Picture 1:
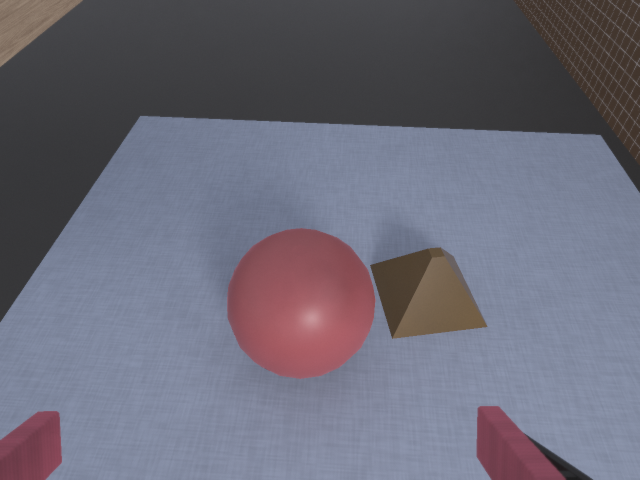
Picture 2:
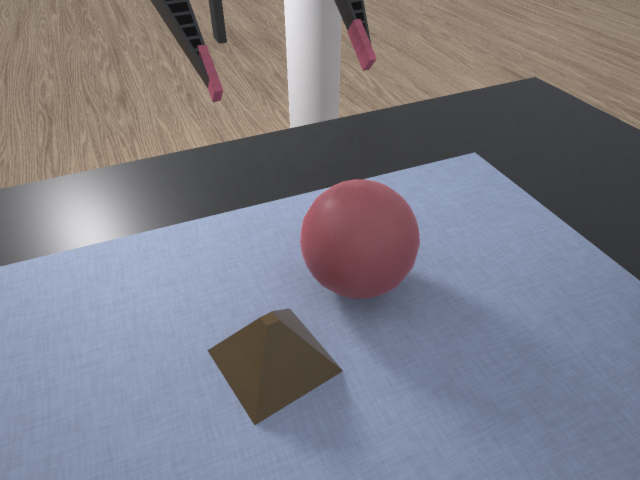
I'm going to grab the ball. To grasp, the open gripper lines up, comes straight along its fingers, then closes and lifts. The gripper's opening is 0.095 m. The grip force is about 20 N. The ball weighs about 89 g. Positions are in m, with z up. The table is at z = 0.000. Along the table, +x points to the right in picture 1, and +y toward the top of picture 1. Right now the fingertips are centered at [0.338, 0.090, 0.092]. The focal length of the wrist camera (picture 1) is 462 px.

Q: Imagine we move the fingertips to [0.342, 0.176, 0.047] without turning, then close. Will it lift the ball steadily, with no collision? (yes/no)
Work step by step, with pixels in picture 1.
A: Open fingertips: [191, 279] and [411, 277]
Their height above the table: 0.047 m
Way in: clear.
The fingers overlap it by 0.024 m from their tips.
Width at the pads: 0.061 m
Once gripped, the pads press on it about 15° from head-on.
Weight: about 89 g
Center of mass: [301, 301]
The pads can hold that.
Answer: yes
